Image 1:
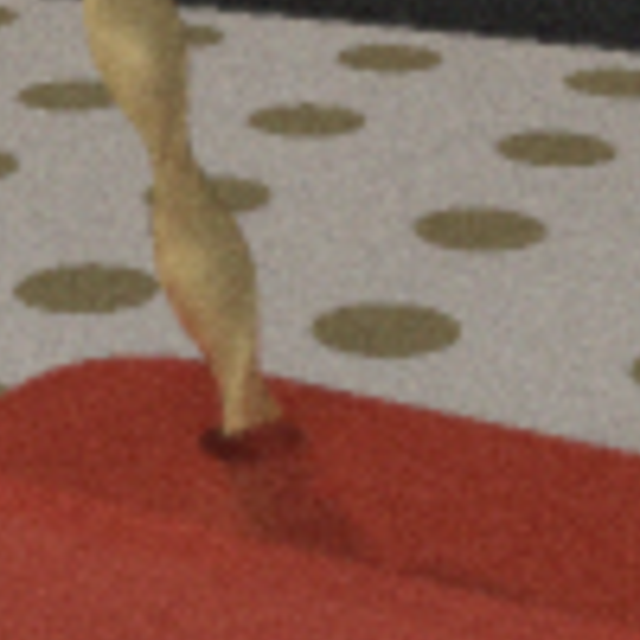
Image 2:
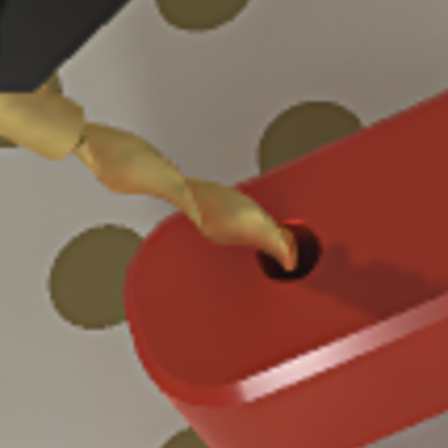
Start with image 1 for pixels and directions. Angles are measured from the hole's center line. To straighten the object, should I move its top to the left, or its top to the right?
Top to the right
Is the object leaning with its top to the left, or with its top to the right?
Top to the left
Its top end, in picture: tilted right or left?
left
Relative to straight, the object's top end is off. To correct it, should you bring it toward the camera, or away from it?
toward
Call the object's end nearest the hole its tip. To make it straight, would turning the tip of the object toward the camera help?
No
